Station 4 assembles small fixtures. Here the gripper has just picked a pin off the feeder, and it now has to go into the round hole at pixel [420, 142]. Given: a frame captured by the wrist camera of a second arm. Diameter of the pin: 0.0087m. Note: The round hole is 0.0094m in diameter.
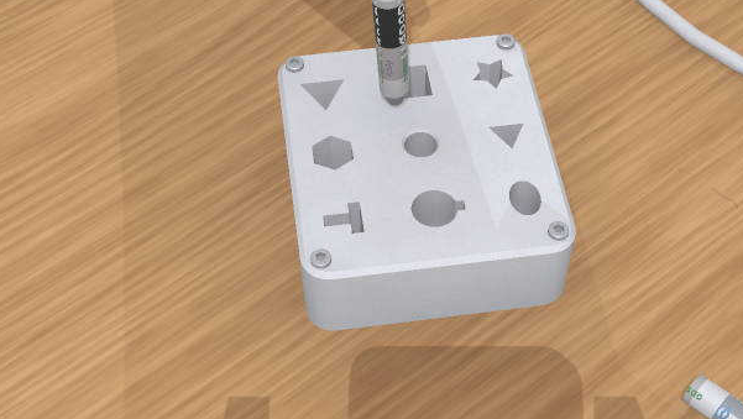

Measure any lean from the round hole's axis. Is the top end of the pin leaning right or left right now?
Left
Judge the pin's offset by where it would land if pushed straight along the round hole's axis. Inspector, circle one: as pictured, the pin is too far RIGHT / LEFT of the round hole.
Left
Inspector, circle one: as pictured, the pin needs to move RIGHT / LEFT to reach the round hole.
Right
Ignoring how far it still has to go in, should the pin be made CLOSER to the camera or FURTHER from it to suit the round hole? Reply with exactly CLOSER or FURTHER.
CLOSER
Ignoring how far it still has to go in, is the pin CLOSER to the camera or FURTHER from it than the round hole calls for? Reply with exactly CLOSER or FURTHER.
FURTHER
